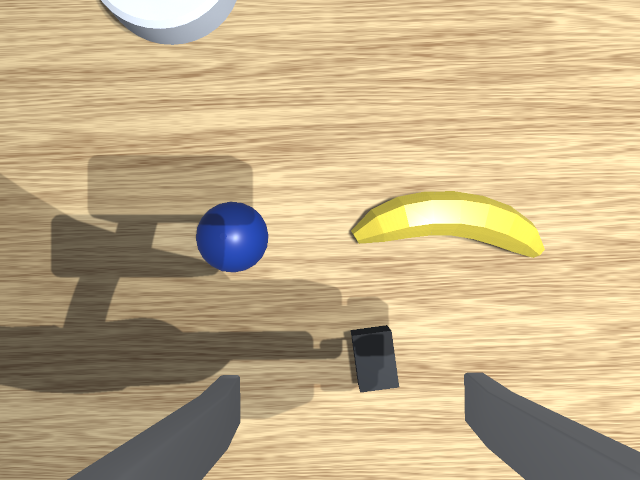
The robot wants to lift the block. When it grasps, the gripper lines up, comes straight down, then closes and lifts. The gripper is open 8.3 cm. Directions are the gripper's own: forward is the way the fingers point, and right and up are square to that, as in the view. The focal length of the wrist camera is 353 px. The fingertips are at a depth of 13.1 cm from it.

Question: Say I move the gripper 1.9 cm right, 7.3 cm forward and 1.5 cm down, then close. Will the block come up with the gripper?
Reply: No.

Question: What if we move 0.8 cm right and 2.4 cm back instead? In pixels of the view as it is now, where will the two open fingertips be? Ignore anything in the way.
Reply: (248, 434) and (522, 431)

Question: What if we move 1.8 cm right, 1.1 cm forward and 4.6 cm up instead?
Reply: (290, 273) and (497, 270)

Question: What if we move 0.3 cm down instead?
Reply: (240, 408) and (464, 406)

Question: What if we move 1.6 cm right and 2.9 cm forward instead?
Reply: (290, 371) and (473, 369)

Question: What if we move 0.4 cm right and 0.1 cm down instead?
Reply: (250, 403) and (474, 401)

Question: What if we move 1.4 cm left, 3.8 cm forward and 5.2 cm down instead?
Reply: (230, 474) and (405, 473)

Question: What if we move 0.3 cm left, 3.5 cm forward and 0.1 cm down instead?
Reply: (251, 369) and (428, 367)
